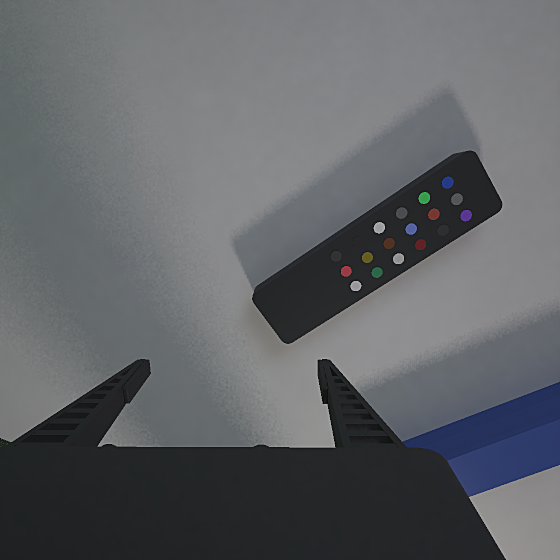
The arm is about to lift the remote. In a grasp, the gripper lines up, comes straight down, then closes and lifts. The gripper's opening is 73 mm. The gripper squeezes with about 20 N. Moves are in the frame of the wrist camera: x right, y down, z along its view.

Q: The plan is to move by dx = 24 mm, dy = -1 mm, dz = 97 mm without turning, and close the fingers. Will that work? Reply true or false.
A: false

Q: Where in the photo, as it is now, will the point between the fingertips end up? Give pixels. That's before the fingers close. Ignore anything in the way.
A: (285, 332)

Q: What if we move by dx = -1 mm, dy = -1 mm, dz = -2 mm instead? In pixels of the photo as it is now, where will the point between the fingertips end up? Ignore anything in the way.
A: (230, 364)

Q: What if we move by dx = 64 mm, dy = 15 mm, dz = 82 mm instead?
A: (345, 359)

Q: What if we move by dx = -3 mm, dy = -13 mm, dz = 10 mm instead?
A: (230, 333)

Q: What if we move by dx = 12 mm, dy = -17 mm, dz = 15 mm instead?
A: (262, 324)
